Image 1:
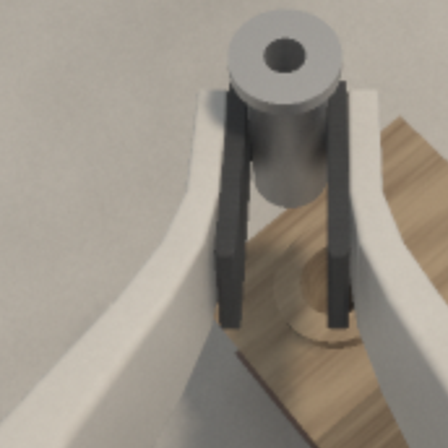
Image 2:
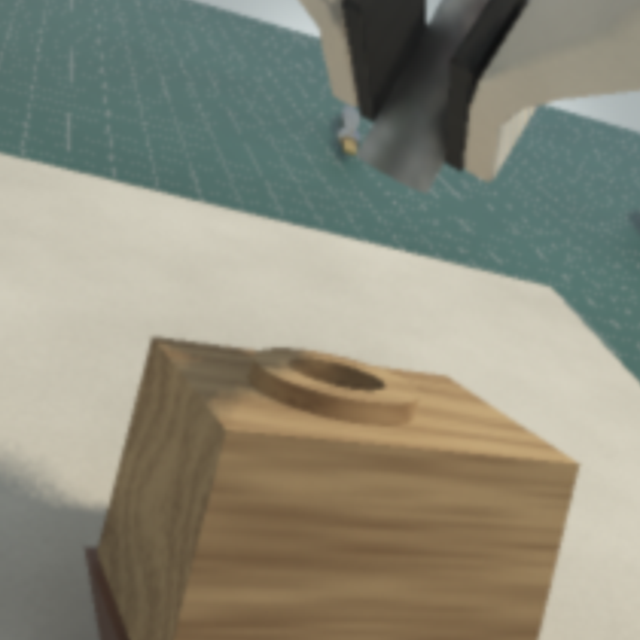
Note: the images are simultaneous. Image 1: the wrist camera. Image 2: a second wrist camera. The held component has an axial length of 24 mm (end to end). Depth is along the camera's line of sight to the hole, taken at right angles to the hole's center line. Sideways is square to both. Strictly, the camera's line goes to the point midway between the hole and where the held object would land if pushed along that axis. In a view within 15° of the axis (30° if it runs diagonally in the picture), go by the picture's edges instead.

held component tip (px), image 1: (290, 175)
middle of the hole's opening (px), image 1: (338, 278)
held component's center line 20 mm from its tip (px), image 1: (285, 78)
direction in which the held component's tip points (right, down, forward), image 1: [0.00, 0.50, 0.87]
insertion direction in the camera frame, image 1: [0.26, 0.48, 0.84]
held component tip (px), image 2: (392, 173)
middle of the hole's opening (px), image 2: (337, 374)
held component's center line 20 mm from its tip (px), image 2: (484, 4)
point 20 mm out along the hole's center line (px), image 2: (385, 178)
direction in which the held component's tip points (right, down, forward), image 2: [-0.48, 0.88, 0.01]
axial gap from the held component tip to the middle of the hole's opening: 20.5 mm
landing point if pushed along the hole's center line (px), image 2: (343, 367)
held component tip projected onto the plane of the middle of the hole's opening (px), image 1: (336, 253)

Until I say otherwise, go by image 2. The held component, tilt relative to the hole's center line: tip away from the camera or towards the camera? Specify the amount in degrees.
away, 3.3°

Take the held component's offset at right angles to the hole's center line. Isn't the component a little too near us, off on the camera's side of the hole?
No

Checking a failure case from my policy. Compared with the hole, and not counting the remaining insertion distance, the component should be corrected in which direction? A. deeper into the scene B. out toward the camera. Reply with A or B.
B

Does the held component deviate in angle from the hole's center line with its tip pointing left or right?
left

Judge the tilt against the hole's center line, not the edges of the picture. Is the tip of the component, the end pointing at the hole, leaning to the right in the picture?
No

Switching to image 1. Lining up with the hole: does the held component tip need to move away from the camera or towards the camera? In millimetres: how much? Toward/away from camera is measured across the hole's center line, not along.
towards, 3.3 mm

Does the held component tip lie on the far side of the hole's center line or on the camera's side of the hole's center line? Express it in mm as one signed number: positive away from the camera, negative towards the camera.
3.3
